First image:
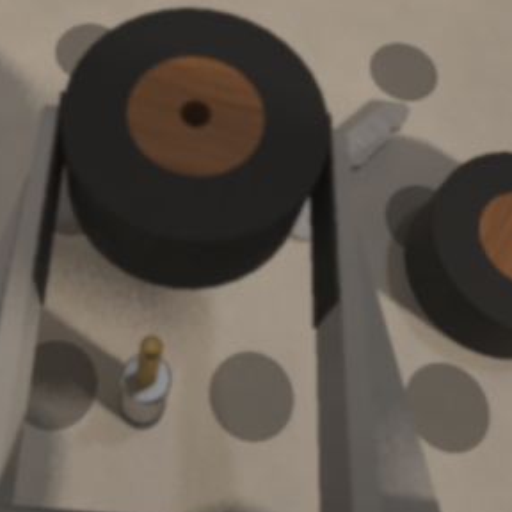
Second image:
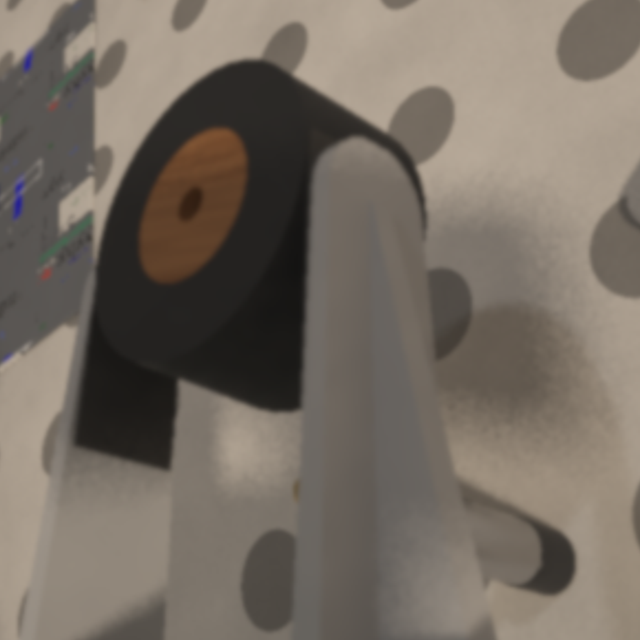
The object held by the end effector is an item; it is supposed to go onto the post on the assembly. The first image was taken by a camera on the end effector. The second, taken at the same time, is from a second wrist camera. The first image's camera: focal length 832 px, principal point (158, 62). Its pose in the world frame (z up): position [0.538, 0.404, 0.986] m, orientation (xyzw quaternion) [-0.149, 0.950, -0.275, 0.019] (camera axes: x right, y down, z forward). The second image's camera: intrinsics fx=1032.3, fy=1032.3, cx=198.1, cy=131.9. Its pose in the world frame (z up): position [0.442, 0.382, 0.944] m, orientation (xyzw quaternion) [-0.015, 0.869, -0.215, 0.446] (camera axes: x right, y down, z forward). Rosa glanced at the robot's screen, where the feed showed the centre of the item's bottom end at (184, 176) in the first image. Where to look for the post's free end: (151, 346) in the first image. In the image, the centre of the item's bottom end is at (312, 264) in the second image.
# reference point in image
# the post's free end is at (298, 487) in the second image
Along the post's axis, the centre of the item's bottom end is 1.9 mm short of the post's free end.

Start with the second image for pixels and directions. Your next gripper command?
Move the item 27.3 mm down in the image and 9.3 mm closer to the camera. Then slide it straight on.
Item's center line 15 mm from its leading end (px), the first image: (192, 134)
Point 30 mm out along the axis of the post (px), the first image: (161, 289)
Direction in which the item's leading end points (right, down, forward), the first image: [-0.05, 0.56, 0.83]
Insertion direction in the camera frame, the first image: [-0.05, 0.53, 0.85]
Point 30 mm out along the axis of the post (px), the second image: (102, 430)
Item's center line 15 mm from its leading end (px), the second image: (229, 223)
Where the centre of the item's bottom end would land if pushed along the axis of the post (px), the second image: (322, 269)
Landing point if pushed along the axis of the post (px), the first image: (184, 180)
